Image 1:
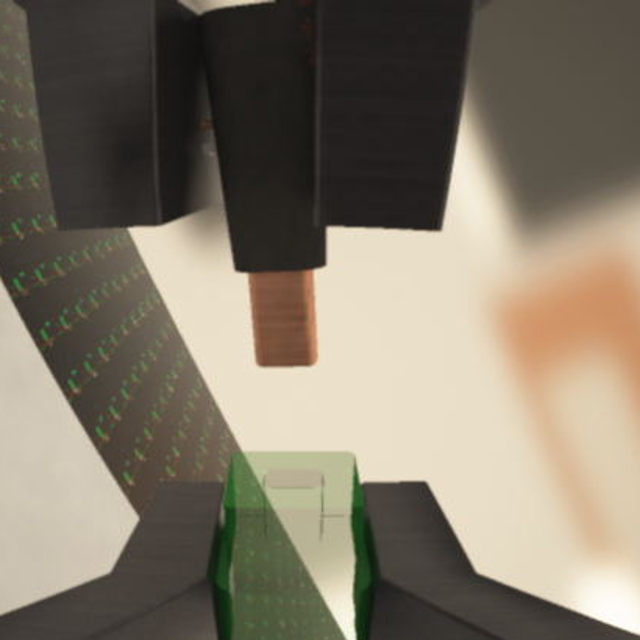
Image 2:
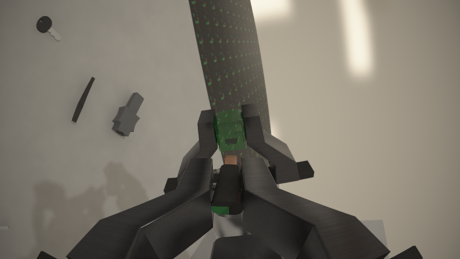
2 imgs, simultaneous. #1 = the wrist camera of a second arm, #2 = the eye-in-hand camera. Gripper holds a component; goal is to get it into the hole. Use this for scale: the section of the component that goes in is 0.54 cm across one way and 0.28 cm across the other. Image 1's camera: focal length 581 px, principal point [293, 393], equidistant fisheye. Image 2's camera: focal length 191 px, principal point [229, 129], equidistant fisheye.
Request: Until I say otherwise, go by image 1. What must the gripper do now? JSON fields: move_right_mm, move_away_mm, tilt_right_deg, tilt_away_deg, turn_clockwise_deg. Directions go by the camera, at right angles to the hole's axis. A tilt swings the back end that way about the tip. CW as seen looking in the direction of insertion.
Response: {"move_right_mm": 0.6, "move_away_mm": 1.2, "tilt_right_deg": 4, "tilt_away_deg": -2, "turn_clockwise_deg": -8}
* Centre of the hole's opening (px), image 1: [293, 477]
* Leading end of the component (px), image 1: [287, 362]
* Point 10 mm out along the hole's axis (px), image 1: [293, 385]
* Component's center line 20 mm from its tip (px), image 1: [270, 130]
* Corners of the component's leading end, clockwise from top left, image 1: [260, 357], [319, 356], [316, 367], [253, 368]
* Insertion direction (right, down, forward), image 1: [0.00, 0.91, 0.41]
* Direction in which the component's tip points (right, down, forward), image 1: [0.06, 0.92, 0.38]
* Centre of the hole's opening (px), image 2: [230, 141]
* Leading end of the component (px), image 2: [230, 157]
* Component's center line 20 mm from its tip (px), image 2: [228, 187]
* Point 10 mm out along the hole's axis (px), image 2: [231, 152]
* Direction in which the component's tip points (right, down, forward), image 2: [0.05, -0.41, 0.91]
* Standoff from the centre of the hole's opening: 12.7 mm
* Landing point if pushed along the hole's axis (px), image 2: [230, 143]
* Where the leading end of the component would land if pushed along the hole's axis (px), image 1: [287, 483]
